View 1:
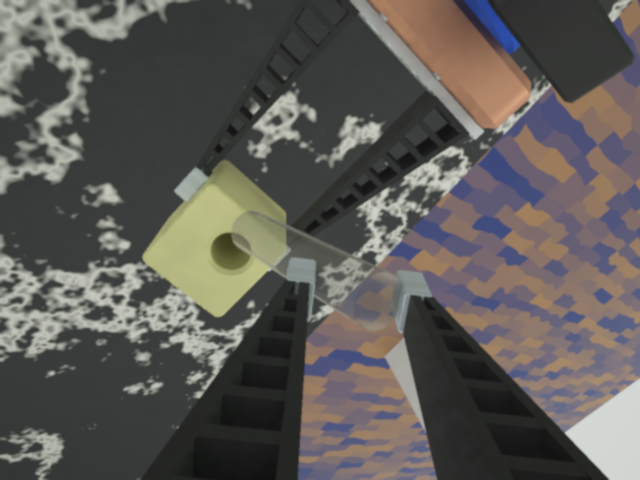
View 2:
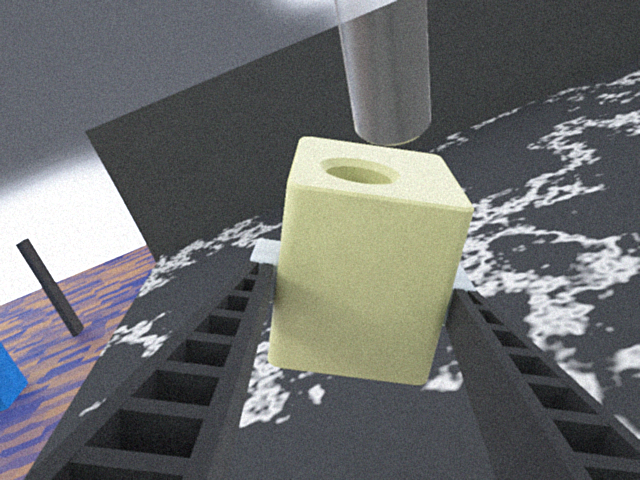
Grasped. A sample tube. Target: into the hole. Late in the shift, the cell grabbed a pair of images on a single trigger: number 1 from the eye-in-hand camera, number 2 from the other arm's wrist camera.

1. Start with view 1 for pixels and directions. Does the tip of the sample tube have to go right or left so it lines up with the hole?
left
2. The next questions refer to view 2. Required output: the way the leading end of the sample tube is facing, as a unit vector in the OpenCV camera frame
[0.17, 0.69, 0.70]
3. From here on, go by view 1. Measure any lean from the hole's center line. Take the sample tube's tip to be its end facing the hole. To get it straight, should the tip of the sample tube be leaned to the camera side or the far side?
Lean it 11° to the camera side.
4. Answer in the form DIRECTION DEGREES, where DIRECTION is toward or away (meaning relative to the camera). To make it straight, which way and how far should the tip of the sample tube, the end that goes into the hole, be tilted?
toward 11
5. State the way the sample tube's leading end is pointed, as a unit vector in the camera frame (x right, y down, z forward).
[-0.52, -0.23, 0.82]
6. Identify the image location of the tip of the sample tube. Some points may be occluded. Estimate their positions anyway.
(249, 230)
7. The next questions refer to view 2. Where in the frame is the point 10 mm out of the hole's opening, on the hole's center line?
(366, 134)
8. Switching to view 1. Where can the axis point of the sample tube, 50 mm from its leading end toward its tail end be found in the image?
(308, 262)
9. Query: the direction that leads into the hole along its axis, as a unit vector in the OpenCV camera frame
[-0.07, -0.33, 0.94]
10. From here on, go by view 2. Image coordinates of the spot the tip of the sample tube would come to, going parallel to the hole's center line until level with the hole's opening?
(379, 196)
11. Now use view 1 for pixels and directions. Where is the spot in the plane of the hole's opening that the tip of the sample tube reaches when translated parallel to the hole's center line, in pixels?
(252, 217)
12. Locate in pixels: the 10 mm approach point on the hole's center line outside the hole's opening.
(228, 261)
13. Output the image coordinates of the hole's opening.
(230, 252)
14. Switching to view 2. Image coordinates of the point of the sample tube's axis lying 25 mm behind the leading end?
(382, 18)
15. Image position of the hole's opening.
(360, 170)
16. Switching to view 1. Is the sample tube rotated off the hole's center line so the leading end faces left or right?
left
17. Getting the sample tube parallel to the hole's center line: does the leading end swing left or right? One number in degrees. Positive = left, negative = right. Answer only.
-25
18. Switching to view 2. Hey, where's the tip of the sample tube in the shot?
(392, 125)
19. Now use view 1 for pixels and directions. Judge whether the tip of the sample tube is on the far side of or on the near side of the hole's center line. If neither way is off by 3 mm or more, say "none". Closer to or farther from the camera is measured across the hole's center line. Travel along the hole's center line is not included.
near side
